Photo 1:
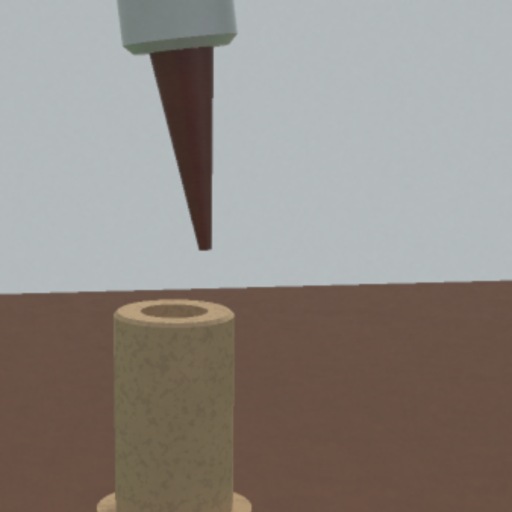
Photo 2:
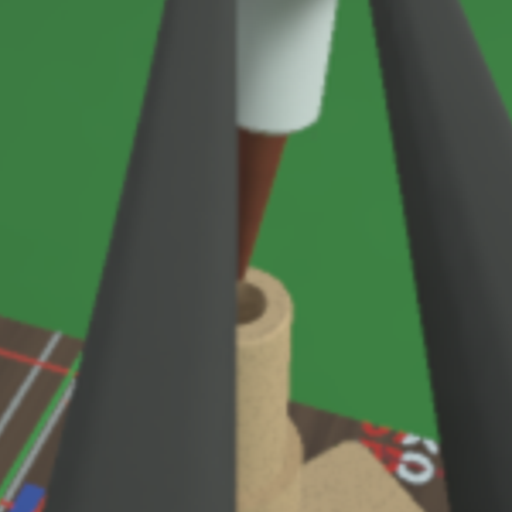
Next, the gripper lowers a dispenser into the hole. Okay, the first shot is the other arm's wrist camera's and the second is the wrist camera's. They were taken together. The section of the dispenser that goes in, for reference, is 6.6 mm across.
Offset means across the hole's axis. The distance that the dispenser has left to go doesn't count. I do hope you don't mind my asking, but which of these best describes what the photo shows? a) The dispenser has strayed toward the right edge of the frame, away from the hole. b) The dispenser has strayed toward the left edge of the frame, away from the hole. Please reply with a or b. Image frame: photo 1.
a
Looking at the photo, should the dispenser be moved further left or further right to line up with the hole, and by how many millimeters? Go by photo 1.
Further left, 3.2 mm
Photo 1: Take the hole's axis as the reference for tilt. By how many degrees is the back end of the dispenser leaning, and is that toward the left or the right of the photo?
7°, toward the left.
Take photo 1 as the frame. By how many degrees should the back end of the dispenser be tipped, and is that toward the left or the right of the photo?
7°, toward the right.
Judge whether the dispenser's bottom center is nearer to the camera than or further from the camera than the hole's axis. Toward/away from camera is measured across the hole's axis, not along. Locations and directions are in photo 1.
Further
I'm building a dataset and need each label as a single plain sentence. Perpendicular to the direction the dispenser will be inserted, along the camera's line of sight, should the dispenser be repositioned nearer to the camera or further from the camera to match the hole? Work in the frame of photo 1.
It should be repositioned nearer to the camera.
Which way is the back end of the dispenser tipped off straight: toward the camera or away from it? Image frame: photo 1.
The back end is tipped away from the camera.
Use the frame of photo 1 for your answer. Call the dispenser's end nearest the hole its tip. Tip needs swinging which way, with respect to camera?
Away from the camera.
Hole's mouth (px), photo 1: (174, 311)
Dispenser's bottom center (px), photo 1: (205, 250)
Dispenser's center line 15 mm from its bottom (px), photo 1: (187, 103)
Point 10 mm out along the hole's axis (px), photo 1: (174, 215)
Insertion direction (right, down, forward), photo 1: [-0.02, 0.97, 0.26]
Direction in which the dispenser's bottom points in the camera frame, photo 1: [0.11, 0.98, 0.18]
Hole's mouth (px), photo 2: (237, 302)
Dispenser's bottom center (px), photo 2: (238, 277)
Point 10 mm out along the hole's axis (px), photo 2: (239, 229)
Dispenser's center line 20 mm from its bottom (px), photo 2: (263, 114)
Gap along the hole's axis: 6.3 mm
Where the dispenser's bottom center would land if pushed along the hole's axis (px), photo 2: (237, 324)
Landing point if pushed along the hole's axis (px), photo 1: (205, 309)
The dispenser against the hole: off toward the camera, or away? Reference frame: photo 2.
toward the camera
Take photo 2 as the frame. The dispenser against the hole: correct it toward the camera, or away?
away
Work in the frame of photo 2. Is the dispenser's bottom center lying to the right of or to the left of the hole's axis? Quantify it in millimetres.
0.1 mm right
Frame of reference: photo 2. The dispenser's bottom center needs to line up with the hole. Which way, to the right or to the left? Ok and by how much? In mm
0.1 mm left
